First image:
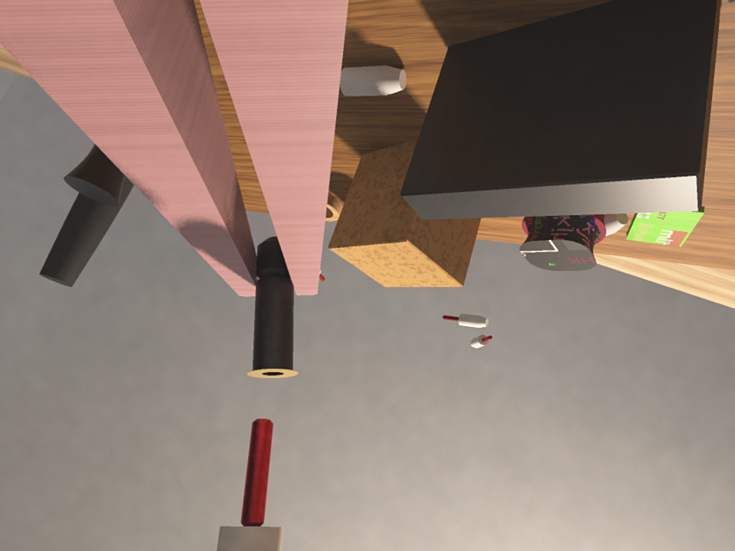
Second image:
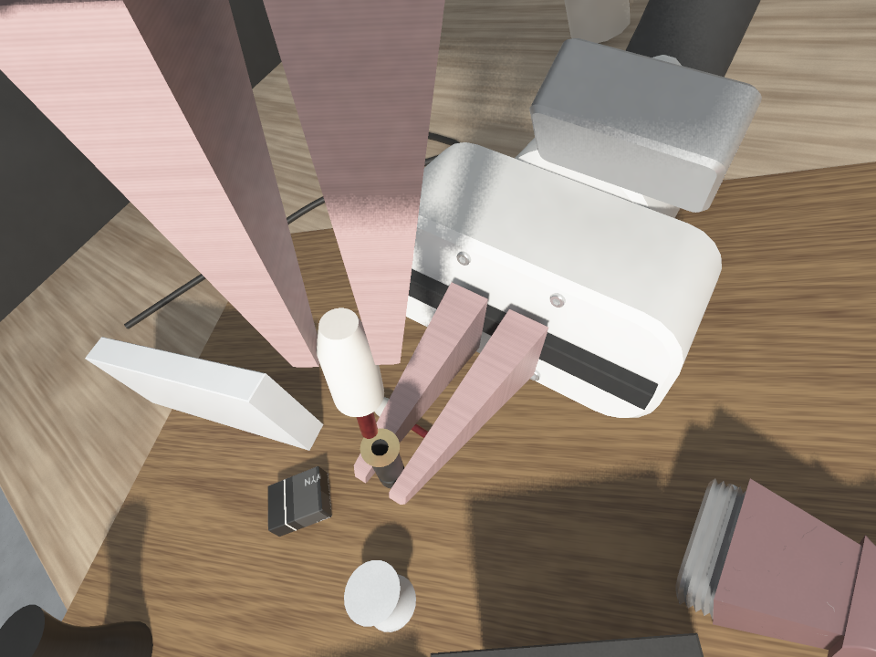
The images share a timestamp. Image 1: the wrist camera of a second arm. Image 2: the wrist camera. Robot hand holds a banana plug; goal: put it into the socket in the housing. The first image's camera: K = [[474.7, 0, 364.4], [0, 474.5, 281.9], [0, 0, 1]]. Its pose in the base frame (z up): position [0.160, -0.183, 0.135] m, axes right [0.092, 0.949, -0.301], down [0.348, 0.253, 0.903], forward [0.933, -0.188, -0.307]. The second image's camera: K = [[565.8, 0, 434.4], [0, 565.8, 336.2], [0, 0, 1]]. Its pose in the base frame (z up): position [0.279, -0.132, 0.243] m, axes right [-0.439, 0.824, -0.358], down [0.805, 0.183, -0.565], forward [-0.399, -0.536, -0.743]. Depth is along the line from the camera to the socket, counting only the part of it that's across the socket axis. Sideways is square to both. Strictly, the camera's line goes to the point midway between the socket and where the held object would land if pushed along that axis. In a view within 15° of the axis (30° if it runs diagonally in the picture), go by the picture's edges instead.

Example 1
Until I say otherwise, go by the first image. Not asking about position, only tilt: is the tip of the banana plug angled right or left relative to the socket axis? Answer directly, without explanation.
Right

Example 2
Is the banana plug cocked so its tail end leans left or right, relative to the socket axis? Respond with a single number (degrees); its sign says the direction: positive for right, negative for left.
-4

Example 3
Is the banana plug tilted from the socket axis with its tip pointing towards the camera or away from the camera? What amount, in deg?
6° away

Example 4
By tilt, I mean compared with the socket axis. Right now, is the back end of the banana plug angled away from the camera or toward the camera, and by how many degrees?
Toward the camera, 6 degrees

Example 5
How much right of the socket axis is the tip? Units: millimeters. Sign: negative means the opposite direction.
-1.6

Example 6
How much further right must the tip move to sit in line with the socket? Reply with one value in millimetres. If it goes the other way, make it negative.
1.6

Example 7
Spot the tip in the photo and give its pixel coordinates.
(263, 420)

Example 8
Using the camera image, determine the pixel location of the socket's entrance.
(272, 373)

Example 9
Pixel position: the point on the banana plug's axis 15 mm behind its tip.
(254, 507)

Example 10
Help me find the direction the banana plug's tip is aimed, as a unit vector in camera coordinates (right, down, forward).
[0.01, -0.89, 0.46]

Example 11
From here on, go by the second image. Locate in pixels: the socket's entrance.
(379, 447)

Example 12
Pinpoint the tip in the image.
(369, 432)

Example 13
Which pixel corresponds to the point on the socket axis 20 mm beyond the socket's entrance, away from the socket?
(367, 420)

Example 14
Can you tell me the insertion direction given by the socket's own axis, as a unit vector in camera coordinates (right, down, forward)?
[0.05, 0.47, 0.88]

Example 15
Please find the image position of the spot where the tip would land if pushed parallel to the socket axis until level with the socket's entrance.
(375, 443)

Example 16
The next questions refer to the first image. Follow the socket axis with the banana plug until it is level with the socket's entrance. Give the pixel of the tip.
(264, 373)

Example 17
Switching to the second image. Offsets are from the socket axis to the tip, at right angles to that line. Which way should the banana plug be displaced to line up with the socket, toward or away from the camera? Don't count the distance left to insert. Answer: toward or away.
toward

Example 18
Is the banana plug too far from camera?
Yes
